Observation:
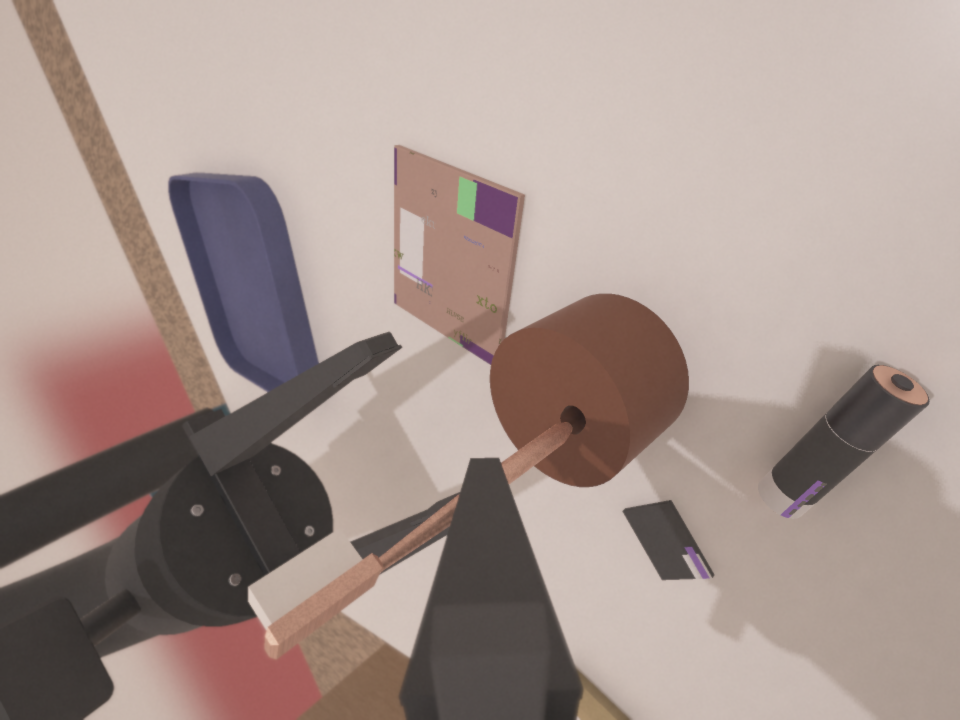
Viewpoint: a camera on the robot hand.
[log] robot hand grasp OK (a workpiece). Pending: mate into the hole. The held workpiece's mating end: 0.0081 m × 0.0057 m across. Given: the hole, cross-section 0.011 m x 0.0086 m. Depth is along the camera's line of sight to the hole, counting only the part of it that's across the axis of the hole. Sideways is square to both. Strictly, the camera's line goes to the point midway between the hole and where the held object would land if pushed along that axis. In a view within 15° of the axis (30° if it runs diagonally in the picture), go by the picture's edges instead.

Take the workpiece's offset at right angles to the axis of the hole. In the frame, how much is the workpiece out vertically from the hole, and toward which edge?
1.0 mm, toward the bottom edge
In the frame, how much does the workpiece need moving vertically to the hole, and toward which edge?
1.0 mm, toward the top edge
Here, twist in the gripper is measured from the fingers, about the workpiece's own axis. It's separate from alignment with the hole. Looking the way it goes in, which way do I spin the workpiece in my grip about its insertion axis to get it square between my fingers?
Counterclockwise
